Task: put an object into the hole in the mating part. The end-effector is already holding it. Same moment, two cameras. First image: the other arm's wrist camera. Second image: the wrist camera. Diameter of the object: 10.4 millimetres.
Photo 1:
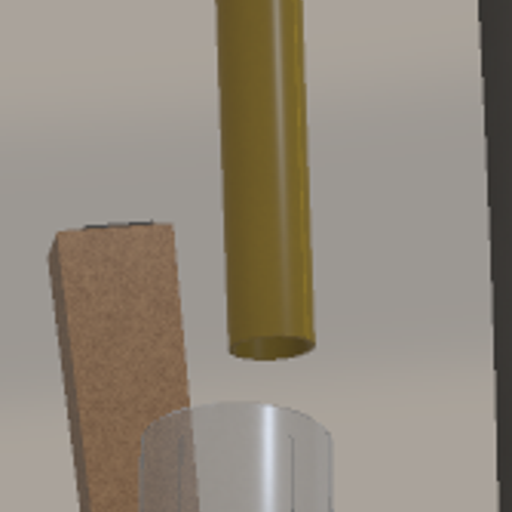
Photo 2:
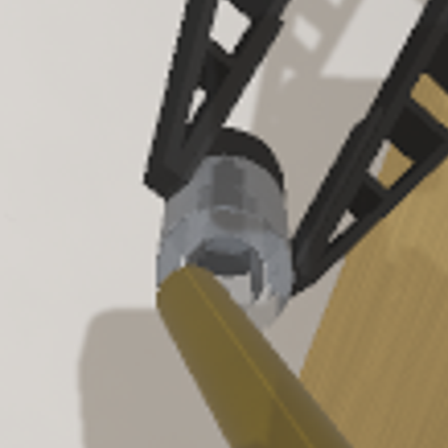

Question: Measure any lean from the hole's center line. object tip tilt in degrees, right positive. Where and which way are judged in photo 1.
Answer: 2.0
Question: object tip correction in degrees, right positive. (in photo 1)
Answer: -2.0
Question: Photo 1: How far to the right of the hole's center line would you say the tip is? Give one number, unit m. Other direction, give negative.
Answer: 0.0042
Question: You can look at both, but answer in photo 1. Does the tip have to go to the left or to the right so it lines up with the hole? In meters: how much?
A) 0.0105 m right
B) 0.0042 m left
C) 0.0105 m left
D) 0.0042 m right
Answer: B
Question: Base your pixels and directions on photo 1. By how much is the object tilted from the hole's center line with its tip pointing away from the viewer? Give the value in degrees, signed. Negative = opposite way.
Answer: 12.6
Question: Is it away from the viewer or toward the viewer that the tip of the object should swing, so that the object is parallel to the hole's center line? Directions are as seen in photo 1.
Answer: Toward
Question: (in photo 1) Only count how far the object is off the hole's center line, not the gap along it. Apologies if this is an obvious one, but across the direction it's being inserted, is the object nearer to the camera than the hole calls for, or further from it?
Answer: further
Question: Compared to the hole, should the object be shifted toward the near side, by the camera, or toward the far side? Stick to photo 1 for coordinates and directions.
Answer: Toward the near side, 2.6 mm.
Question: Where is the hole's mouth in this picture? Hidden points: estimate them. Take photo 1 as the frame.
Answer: (236, 442)
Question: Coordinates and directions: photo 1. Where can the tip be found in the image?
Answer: (271, 348)
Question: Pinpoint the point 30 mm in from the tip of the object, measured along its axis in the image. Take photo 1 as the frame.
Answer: (262, 95)
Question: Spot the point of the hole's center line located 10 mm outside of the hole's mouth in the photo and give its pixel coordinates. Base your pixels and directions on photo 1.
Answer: (236, 362)
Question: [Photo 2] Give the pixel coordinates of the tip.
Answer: (191, 300)
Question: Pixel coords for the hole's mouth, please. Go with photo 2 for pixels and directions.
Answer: (224, 276)
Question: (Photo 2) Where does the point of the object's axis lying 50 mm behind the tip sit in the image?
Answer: (248, 388)
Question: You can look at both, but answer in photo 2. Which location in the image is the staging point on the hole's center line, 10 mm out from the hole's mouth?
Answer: (224, 298)
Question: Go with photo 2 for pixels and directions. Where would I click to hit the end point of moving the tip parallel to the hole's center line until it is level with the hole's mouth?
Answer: (193, 271)
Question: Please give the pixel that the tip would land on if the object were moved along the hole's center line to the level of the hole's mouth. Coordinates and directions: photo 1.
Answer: (272, 451)
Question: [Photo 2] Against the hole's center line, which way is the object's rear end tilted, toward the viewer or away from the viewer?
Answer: Toward
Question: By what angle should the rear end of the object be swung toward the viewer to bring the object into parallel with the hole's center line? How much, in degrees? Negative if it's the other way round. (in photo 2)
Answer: -9.2
